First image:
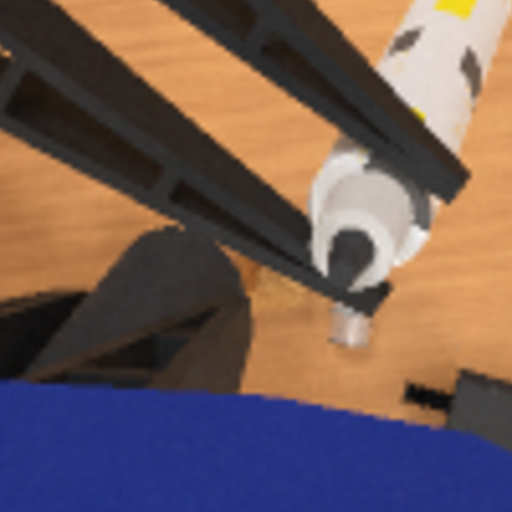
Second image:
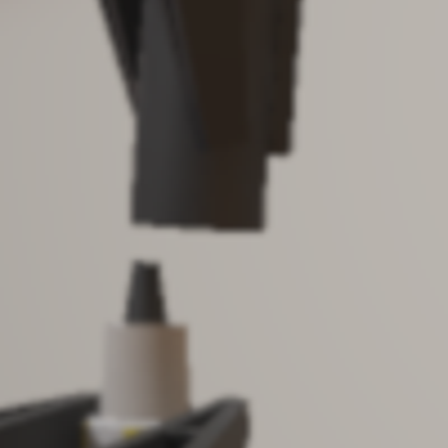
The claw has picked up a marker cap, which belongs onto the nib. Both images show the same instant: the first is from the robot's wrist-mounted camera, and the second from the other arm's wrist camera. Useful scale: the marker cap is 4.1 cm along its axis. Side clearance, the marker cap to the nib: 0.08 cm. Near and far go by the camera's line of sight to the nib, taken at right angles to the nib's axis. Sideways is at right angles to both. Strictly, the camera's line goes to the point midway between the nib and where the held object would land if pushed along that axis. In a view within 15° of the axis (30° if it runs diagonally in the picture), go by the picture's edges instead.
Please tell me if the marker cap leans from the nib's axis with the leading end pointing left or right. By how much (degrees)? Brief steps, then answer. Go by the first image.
Leading end at (182,287)
10 mm back along its center line: (152,327)
If it were straight, that would be at (158,326)
The difference has a component of 4.6 px left
At about 9.45 px/mm, that's 4.6 / 9.45 = 0.5 mm
Its tail end leans asin(0.5 / 10) = 3° that way, so its leading end points right
Final answer: Right, 3 degrees
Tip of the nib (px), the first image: (341,275)
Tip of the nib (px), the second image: (146,261)
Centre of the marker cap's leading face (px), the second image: (196,229)
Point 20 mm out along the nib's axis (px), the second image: (150,89)
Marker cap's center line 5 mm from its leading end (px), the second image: (199,182)
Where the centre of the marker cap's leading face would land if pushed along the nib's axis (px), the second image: (196,260)
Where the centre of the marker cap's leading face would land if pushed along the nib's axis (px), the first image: (190,274)

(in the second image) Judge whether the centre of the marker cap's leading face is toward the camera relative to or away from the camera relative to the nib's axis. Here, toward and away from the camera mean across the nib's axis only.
Toward

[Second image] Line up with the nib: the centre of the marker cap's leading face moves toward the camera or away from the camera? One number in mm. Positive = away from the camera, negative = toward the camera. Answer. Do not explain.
16.6
